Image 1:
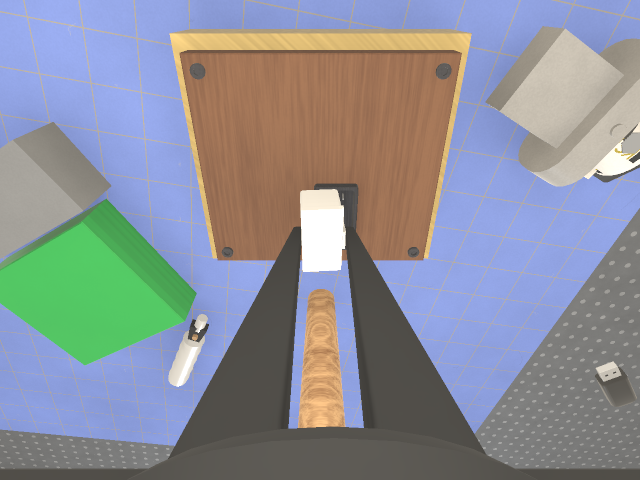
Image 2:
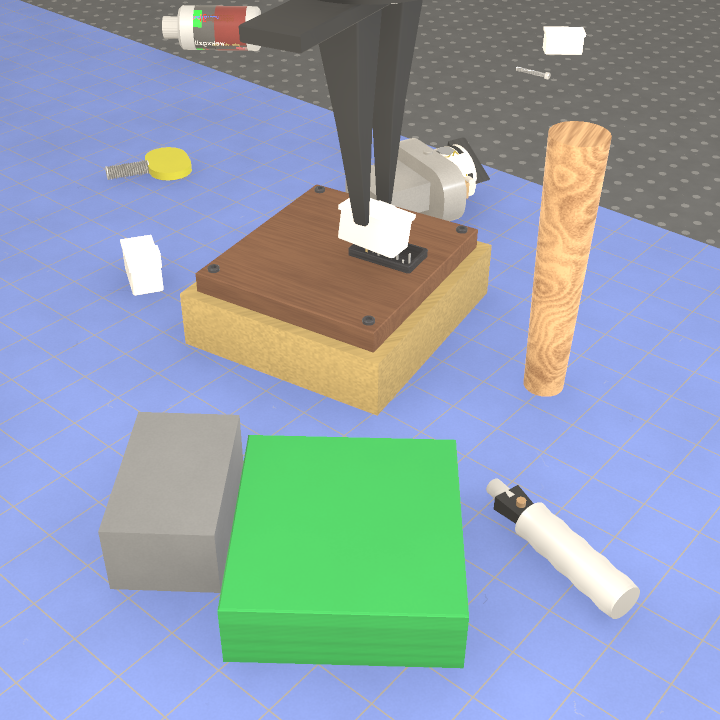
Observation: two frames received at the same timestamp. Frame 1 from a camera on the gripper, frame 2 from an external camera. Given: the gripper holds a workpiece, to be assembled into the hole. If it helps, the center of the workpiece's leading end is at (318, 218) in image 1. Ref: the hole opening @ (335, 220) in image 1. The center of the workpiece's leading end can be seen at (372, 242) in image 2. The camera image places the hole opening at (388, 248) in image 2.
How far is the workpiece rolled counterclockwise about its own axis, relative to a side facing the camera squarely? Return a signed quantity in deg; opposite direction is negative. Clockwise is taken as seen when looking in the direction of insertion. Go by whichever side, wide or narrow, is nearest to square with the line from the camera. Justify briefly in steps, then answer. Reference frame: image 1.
Across its leading end, its midline runs from (300, 219) to (336, 218)
Square to the camera, that would run from (300, 221) to (336, 216)
So it's rolled about 7° clockwise
So: -7
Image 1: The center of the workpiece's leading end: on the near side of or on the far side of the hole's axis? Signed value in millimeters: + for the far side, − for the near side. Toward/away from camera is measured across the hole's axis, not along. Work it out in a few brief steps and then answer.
Image 1: leading end at (318, 218), hole at (335, 220)
Image 2: leading end at (372, 242), hole at (388, 248)
Let g be the gap along the axis, d the offset away from image 1's camera, and s the offset to the right in image 1
s ≈ -6.8 mm
In image 1 it looks -1.1 mm out along the axis: 0.5 g + 0.87 d + 0.04 s = -1.1
In image 2 it looks 2.4 mm out along the axis: 0.86 g - 0.22 d + 0.45 s = 2.4
Solving: g = 5.3 mm, d = -4.0 mm
So: -4.0
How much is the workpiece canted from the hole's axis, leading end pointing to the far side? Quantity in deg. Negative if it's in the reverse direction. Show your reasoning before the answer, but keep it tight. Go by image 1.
If it were straight, the workpiece would be seen about 29° from end-on
It's seen about 34° from end-on
Its rear end leans 34 - 29 = 5° to the far side, so its leading end points to the near side
So: -5
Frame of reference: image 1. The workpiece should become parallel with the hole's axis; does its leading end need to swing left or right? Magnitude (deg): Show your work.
Leading end at (318, 218)
10 mm back along its center line: (321, 233)
If it were straight, that would be at (318, 232)
The difference has a component of 2.1 px right
At about 2.64 px/mm, that's 2.1 / 2.64 = 0.8 mm
Its rear end leans asin(0.8 / 10) = 5° that way, so its leading end points left
So: 5° right
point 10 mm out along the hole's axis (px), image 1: (336, 232)
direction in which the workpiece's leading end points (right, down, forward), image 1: [-0.08, -0.61, 0.79]
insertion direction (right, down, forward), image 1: [0.00, -0.54, 0.84]
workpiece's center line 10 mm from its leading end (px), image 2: (375, 221)
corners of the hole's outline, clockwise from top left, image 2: (351, 247), (369, 232), (424, 249), (408, 264)
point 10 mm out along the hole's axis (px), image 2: (388, 227)
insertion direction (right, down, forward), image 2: [-0.01, 0.80, 0.60]
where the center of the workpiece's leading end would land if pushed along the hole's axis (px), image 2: (372, 253)
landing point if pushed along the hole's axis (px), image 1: (318, 212)
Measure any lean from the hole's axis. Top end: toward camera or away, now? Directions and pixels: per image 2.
away
